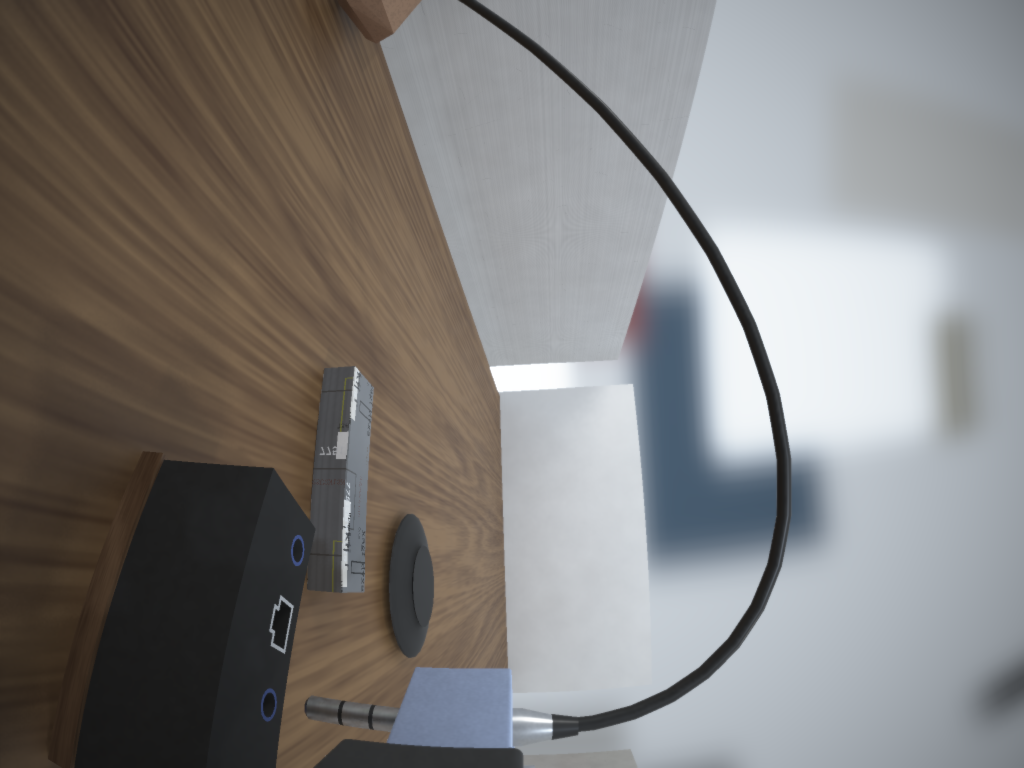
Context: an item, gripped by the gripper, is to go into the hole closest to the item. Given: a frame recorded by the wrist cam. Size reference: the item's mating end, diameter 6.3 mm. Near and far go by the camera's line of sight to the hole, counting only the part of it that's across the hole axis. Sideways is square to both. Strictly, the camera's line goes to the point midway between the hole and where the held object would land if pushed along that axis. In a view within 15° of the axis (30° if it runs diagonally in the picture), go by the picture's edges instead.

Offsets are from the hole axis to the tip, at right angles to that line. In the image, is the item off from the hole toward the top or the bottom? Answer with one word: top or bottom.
top
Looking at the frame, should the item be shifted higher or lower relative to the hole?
Lower
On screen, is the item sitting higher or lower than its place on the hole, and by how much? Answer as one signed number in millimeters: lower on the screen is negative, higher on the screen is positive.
+1.5 mm
